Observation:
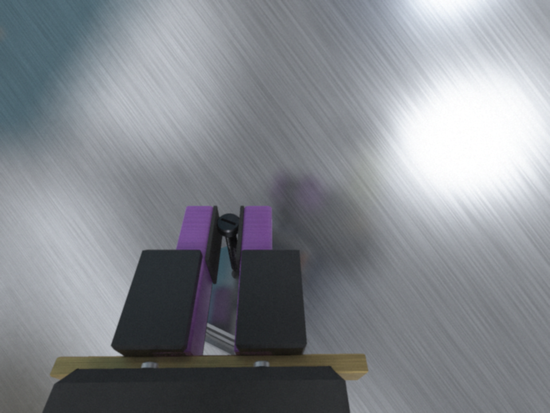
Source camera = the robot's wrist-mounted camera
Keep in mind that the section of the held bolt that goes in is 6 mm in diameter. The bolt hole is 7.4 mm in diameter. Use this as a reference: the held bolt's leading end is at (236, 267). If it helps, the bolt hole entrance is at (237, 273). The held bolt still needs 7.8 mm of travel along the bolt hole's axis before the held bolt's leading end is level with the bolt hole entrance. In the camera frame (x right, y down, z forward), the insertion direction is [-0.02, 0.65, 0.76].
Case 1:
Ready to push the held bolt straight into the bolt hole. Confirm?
Yes. It's lined up and straight, so push it straight in.
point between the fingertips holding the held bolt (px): (231, 220)
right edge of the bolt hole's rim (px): (243, 272)
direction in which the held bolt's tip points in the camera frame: [-0.02, 0.65, 0.76]
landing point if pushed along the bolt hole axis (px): (237, 273)
